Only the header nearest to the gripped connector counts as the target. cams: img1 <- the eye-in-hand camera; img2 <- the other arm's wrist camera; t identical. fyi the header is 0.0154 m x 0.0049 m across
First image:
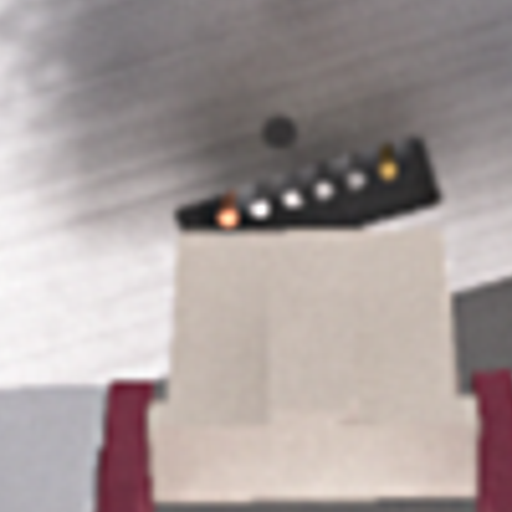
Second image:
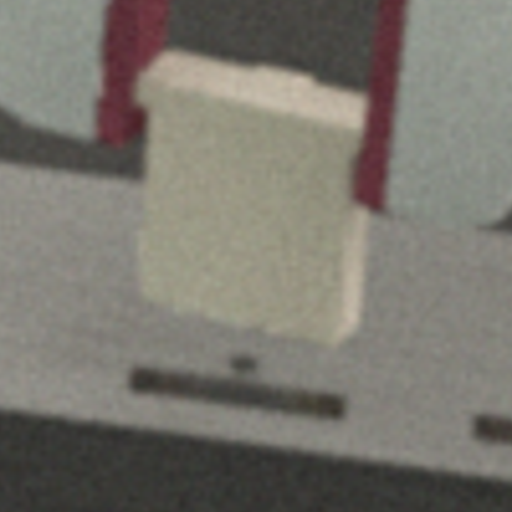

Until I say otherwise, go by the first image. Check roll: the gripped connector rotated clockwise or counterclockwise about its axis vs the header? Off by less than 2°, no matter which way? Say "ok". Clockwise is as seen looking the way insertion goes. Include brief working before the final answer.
Across its leading end, its midline runs from [177, 262] to [443, 257]
Matched to the header, that would run from [185, 294] to [438, 225]
So it's rolled about 17° clockwise
=> clockwise

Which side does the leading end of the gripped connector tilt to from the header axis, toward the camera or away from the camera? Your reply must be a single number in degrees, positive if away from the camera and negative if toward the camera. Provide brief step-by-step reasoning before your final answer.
If it were straight, the gripped connector would be seen about 29° from end-on
It's seen about 37° from end-on
Its back end leans 37 - 29 = 8° away from the camera, so its leading end points toward the camera
=> -8
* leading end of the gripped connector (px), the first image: [310, 260]
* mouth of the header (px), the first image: [308, 206]
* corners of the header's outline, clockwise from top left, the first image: [170, 209], [421, 133], [445, 204], [198, 277]
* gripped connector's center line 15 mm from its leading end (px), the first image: [313, 435]
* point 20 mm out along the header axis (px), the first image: [312, 388]
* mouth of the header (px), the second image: [237, 393]
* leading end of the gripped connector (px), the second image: [248, 311]
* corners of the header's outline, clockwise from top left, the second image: [132, 365], [347, 395], [344, 422], [124, 391]
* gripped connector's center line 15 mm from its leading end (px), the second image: [262, 117]
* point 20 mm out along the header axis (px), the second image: [271, 124]
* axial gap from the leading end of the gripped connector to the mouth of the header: 6.3 mm
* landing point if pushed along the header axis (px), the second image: [237, 394]
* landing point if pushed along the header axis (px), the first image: [309, 208]
